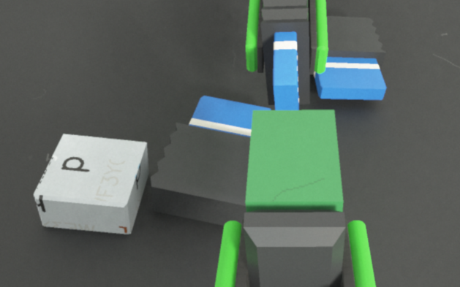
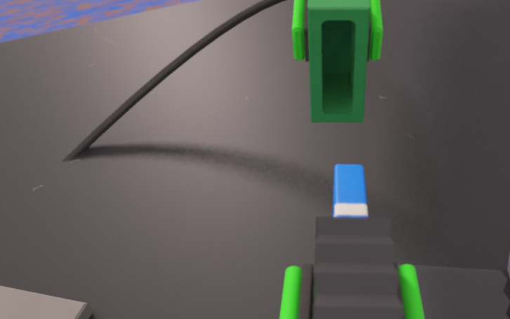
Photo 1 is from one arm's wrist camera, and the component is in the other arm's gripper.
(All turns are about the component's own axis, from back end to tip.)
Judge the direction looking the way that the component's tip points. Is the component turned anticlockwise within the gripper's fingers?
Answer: No
